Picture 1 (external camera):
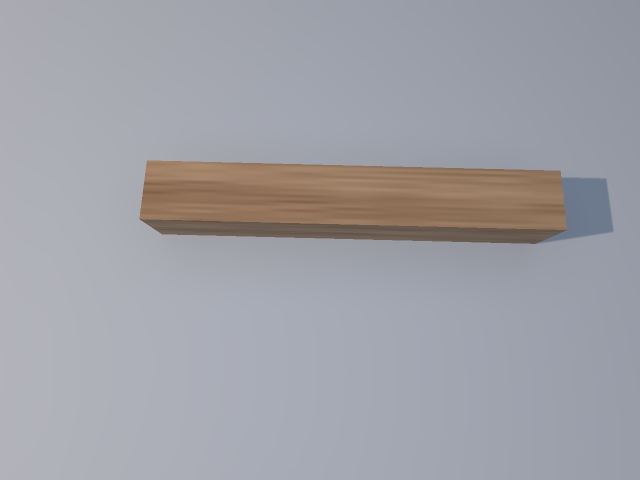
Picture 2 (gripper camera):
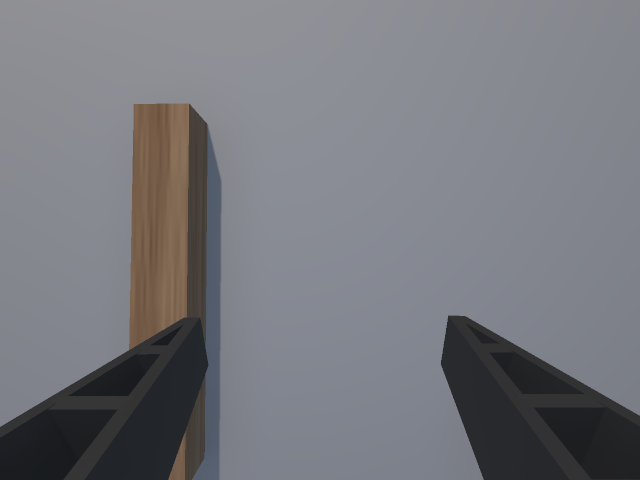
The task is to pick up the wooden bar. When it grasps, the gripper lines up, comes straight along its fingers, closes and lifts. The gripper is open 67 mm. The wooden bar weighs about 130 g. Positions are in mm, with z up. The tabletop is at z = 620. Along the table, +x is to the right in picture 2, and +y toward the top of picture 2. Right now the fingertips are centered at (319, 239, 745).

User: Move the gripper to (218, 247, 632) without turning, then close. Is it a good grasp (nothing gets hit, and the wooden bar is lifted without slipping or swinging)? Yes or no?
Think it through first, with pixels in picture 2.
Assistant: Open fingertips: (103, 281) and (213, 280)
Their height above the table: 12 mm
Way in: clear.
The fingers overlap it by 25 mm from their tips.
Width at the pads: 31 mm
Once gripped, the pads press on it head-on.
Weight: about 130 g
Center of mass: (171, 290)
The pads can hold that.
Answer: Yes

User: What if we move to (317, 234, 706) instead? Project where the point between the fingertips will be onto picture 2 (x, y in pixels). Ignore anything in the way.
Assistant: (320, 329)

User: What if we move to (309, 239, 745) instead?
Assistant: (291, 341)

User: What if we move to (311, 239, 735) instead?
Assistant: (301, 333)

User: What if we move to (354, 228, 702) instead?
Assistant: (411, 343)
